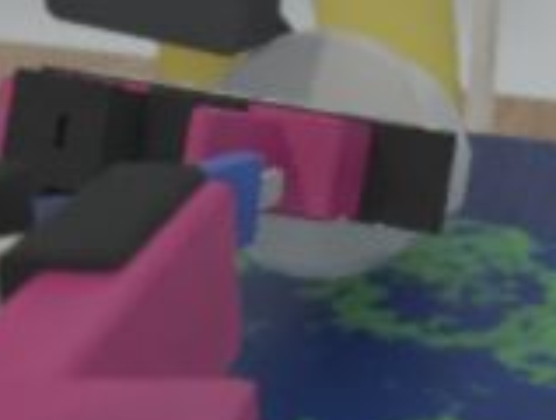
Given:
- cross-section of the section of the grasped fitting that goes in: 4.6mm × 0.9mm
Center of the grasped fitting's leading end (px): (280, 183)
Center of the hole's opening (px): (60, 132)
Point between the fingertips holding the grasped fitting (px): (79, 264)
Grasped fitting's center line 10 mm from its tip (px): (257, 193)
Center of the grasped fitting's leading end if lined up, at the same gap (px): (57, 132)
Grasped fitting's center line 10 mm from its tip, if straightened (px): (258, 185)
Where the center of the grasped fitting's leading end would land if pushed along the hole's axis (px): (282, 183)

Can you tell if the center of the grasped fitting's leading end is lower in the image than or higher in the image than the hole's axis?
Lower

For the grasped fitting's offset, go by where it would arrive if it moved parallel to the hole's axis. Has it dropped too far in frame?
Yes

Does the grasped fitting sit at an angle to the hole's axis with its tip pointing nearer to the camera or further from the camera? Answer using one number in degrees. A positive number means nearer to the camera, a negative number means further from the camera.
+0.7

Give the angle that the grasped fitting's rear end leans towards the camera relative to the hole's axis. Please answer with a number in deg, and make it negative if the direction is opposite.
-0.7

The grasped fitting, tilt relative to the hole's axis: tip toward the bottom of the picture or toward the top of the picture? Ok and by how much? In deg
Up, 6.1°

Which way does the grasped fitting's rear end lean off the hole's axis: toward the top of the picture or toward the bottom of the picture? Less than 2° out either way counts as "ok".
Down

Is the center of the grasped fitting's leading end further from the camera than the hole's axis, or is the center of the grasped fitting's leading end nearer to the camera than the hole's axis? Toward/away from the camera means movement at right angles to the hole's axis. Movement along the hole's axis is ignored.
Nearer

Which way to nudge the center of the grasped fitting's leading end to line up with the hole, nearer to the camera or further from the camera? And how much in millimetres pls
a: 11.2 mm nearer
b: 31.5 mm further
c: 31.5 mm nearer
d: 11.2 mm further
b

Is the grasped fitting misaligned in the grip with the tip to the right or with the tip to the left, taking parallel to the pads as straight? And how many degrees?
Right, 4.6°
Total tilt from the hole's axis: 6.1°
